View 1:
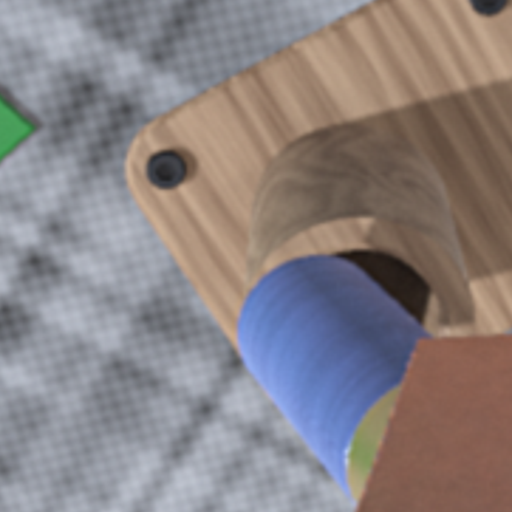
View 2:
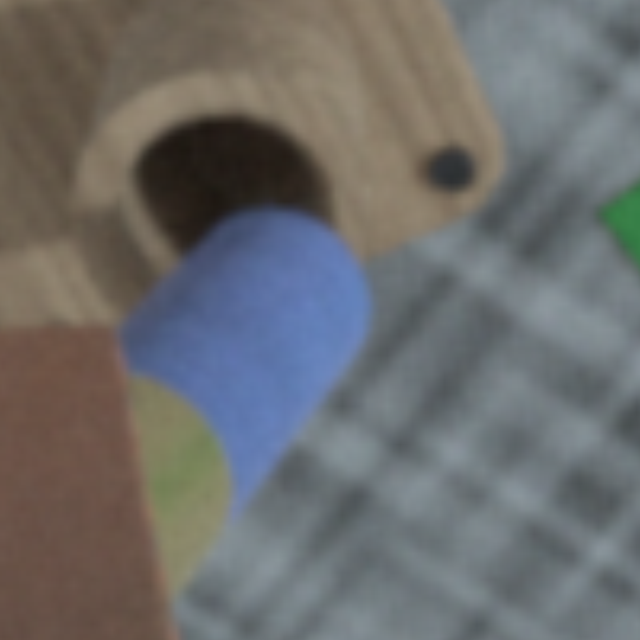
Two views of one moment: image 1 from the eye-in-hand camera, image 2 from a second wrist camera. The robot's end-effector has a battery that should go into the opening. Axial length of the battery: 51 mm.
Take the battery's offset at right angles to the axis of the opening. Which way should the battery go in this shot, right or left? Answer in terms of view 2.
It should go left.
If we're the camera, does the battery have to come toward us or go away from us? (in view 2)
toward us
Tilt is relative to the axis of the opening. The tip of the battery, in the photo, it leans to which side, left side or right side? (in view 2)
right
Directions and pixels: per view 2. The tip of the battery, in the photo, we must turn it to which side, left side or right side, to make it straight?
left
